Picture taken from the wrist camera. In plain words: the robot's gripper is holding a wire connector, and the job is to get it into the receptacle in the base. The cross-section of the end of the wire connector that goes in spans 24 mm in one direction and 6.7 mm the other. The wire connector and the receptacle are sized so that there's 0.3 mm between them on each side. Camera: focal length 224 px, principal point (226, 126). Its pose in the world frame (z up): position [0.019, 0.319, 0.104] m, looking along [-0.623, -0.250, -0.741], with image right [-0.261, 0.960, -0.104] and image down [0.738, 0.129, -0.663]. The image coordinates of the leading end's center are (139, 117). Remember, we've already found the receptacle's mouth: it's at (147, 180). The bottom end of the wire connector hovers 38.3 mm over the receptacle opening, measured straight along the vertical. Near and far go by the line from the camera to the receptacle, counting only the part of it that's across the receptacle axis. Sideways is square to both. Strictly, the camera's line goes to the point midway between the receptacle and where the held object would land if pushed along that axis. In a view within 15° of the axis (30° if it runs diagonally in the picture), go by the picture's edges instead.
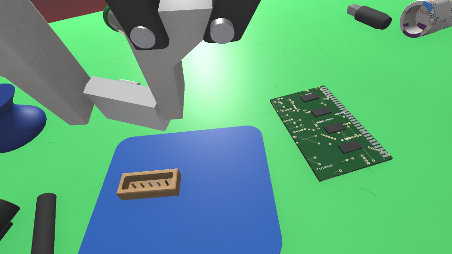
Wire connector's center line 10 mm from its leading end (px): (128, 100)
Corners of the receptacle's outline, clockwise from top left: (124, 176), (173, 171), (171, 185), (120, 189)
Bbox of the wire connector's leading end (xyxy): [105, 104, 172, 131]
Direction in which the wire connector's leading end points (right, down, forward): [0.03, 0.52, 0.85]
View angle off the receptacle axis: 37°
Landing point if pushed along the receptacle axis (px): (169, 170)
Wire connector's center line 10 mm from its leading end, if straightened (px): (127, 97)
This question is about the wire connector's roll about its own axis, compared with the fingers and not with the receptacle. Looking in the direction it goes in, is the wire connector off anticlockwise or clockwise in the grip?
clockwise
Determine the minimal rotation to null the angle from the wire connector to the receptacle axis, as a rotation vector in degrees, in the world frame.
[7, -9, 0]
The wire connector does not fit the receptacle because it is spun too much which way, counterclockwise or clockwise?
clockwise
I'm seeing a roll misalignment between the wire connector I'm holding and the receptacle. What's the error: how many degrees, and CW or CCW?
18° CW
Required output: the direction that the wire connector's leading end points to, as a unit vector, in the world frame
[-0.15, -0.12, -0.98]
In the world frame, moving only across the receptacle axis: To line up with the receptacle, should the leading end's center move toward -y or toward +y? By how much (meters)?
0.0083 m -y
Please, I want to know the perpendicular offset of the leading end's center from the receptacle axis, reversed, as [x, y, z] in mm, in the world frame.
[7.2, -8.3, 0.0]
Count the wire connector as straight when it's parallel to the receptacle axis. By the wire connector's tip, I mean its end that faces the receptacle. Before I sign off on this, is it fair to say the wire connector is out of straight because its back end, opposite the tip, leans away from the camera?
No
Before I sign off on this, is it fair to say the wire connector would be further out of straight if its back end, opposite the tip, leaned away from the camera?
No
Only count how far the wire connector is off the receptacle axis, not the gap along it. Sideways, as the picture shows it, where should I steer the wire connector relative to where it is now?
Further left
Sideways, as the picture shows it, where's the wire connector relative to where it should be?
Too far right
